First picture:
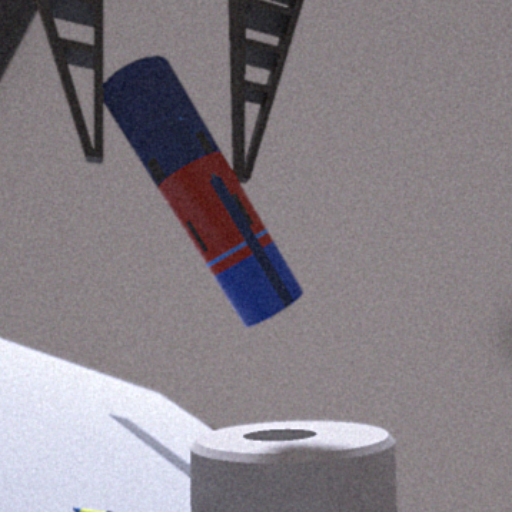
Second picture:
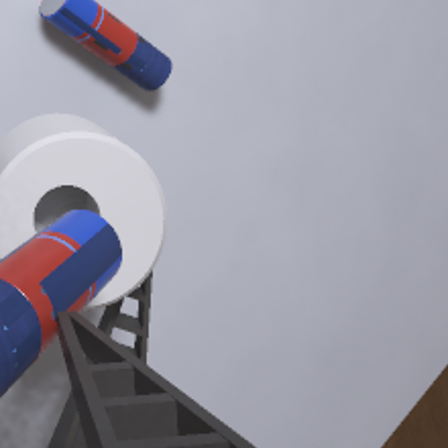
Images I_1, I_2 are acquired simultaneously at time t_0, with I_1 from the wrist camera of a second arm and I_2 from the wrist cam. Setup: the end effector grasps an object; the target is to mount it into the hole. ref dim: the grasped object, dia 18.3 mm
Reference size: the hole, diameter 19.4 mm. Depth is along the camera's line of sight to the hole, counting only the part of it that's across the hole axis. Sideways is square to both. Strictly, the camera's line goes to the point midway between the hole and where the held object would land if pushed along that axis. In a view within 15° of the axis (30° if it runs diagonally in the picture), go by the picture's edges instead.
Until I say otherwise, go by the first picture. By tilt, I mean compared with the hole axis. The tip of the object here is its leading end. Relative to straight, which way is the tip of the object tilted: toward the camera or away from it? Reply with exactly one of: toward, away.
away
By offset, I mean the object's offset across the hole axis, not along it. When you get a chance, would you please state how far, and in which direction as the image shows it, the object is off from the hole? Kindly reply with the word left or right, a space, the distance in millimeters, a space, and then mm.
left 0.8 mm
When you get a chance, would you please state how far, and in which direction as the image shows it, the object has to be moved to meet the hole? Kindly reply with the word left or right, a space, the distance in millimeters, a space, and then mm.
right 0.8 mm
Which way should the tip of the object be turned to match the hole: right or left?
Left
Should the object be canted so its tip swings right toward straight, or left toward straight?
Left
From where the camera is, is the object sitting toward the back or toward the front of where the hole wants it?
back
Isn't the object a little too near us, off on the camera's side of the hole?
No
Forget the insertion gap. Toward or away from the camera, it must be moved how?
Toward the camera
